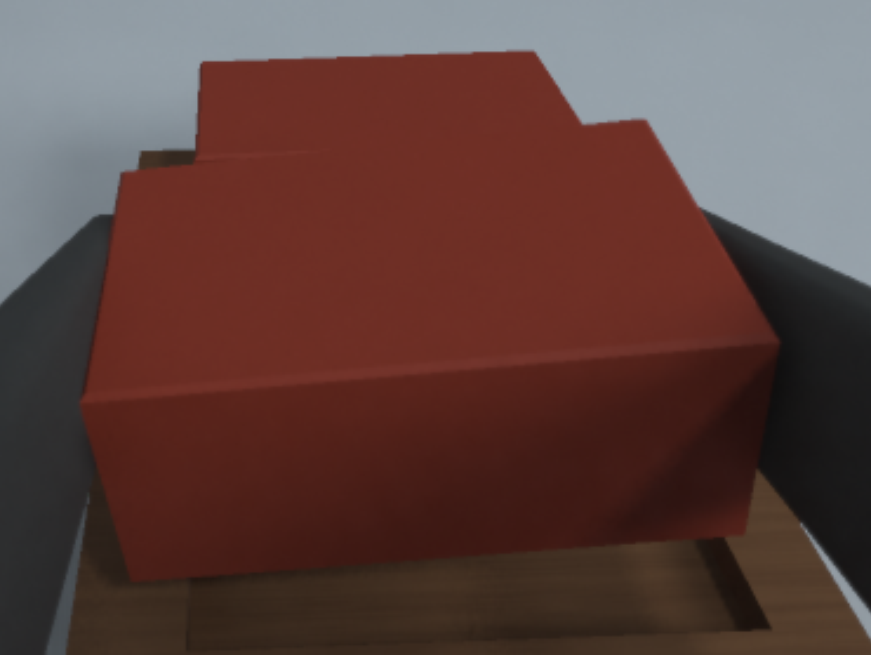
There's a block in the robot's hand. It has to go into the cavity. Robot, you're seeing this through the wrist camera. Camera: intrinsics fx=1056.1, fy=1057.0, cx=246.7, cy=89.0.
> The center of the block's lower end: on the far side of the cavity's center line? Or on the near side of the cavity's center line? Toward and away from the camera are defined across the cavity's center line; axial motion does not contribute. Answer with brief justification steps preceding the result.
Leading end at (409, 424), cavity at (447, 505)
Gap along the axis ≈ 11.6 mm
Pushed straight in, it lands at (405, 508)
Its miss has a component of 9.3 px to the near side
Scale that way ≈ 7.48 px/mm
Offset = 9.3 / 7.48 = 1.2 mm
=> Near side
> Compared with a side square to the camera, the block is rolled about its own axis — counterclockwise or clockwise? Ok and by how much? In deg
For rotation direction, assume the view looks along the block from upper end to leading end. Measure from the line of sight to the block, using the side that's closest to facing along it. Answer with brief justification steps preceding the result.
Across its leading end, its midline runs from (152, 445) to (675, 401)
Square to the camera, that would run from (154, 430) to (681, 417)
So it's rolled about 4° counterclockwise
=> 4° counterclockwise
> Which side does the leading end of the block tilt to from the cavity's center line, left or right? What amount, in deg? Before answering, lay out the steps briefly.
Leading end at (409, 424)
20 mm back along its center line: (399, 270)
If it were straight, that would be at (417, 257)
The difference has a component of 17.0 px left
At about 11.18 px/mm, that's 17.0 / 11.18 = 1.5 mm
Its upper end leans asin(1.5 / 20) = 4° that way, so its leading end points right
=> 4° right
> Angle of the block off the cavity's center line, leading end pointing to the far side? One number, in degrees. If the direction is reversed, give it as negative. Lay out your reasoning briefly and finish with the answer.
If it were straight, the block would be seen about 47° from end-on
It's seen about 41° from end-on
Its upper end leans 47 - 41 = 6° to the near side, so its leading end points to the far side
=> +6
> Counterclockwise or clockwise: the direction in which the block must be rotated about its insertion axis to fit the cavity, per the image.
counterclockwise
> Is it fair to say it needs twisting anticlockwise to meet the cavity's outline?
Yes
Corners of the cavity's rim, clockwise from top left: (194, 408), (648, 391), (772, 630), (185, 651)
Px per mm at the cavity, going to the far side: 7.4
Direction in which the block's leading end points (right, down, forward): [0.12, 0.85, 0.51]
